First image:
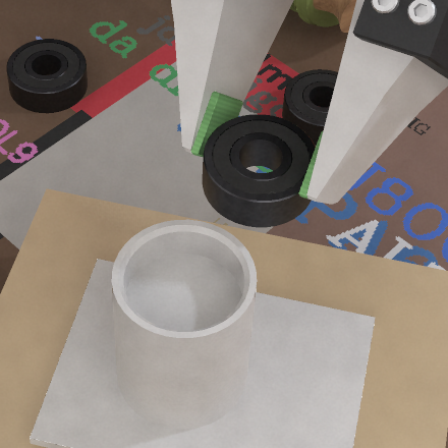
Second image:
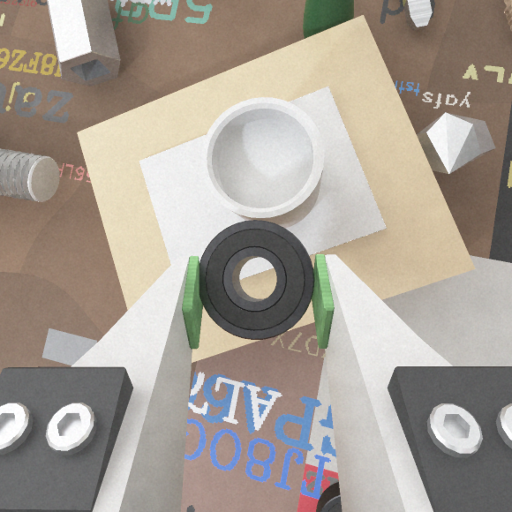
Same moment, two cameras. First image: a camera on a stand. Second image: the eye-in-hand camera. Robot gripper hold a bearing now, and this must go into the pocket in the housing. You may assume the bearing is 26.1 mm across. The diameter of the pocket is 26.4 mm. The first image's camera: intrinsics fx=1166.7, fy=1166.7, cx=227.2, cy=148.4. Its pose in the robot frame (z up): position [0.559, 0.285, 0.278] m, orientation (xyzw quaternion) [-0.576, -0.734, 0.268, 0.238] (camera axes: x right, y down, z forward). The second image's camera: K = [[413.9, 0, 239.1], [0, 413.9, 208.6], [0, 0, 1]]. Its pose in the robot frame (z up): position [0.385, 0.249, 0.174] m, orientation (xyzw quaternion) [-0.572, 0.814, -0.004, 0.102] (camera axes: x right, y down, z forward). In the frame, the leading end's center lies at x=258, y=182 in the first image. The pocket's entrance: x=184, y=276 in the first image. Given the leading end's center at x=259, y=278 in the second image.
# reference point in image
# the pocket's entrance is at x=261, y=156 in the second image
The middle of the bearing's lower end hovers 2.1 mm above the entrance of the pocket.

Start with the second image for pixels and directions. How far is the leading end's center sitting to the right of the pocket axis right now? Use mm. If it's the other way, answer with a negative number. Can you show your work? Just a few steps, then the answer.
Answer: Leading end at x=259, y=278, pocket at x=261, y=156
Gap along the axis ≈ 2.1 mm
Pushed straight in, it lands at x=260, y=277
Its miss has a component of 1.3 px left
Scale that way ≈ 3.97 px/mm
Offset = 1.3 / 3.97 = 0.3 mm
=> -0.3
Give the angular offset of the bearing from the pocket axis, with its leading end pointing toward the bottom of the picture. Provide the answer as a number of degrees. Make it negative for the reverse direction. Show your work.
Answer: Leading end at x=259, y=278
10 mm back along its center line: x=253, y=278
If it were straight, that would be at x=254, y=279
The difference has a component of 1.0 px toward the top of the picture
At about 4.65 px/mm, that's 1.0 / 4.65 = 0.2 mm
Its top leans asin(0.2 / 10) = 1° that way, so its leading end points toward the bottom of the picture
=> 1
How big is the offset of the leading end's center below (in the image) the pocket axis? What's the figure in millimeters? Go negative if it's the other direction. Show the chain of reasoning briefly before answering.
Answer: Leading end at x=259, y=278, pocket at x=261, y=156
Gap along the axis ≈ 2.1 mm
Pushed straight in, it lands at x=260, y=277
Its miss has a component of 121.0 px toward the bottom of the picture
Scale that way ≈ 3.97 px/mm
Offset = 121.0 / 3.97 = 30.5 mm
=> 30.5
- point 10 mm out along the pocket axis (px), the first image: x=185, y=248
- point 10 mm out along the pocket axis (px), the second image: x=256, y=145
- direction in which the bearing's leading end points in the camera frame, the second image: [0.18, 0.14, 0.97]
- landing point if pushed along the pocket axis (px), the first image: x=257, y=187
